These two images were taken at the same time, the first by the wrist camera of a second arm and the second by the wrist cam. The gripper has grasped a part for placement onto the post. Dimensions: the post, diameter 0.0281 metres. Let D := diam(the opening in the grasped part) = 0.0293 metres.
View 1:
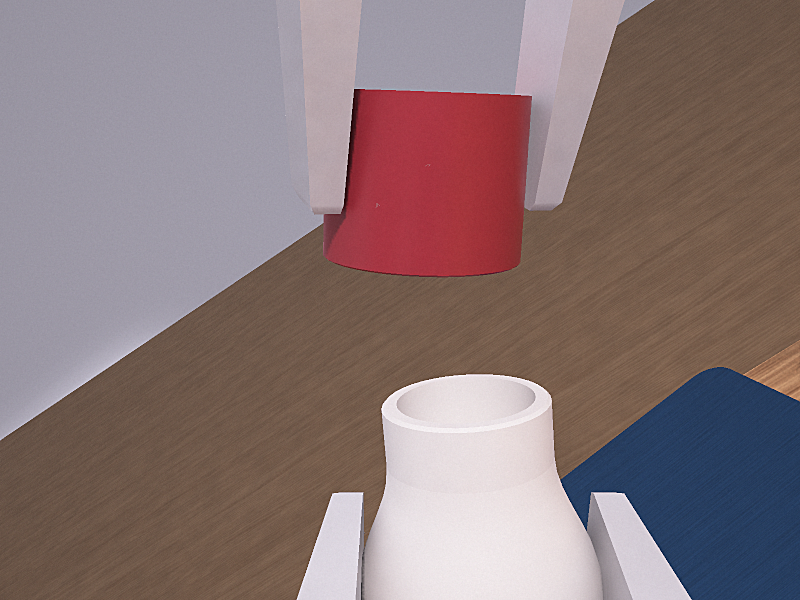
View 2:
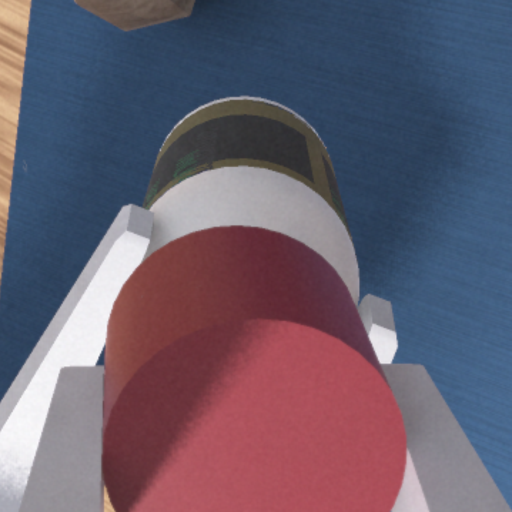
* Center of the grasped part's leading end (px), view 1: (421, 257)
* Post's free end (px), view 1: (465, 398)
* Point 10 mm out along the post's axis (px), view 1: (461, 340)
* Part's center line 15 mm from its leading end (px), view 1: (425, 169)
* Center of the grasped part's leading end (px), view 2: (232, 343)
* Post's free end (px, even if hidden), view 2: (239, 360)
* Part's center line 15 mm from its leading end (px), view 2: (243, 400)
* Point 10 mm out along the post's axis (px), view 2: (239, 388)
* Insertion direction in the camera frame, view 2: [0.10, -0.20, 0.97]
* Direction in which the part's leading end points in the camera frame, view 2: [0.00, -0.27, 0.96]
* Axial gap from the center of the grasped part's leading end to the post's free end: 22.5 mm
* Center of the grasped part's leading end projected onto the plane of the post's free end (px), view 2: (234, 284)
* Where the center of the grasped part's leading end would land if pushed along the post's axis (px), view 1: (431, 381)
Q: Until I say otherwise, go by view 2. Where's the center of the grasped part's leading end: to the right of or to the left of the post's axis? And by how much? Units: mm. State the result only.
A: 1.0 mm left
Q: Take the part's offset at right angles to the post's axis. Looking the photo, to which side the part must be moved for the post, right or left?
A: Right
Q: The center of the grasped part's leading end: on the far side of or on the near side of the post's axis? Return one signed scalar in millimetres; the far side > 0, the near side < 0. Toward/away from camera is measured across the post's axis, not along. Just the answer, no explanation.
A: -12.2
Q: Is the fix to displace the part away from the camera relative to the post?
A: Yes
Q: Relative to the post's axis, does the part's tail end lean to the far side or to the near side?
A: Far side
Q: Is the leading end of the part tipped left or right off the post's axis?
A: Left
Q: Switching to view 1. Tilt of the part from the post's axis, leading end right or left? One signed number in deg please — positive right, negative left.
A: -7
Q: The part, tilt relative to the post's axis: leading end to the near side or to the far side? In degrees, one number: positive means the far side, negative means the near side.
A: 1
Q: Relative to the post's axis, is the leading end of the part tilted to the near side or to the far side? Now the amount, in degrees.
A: 1° to the far side
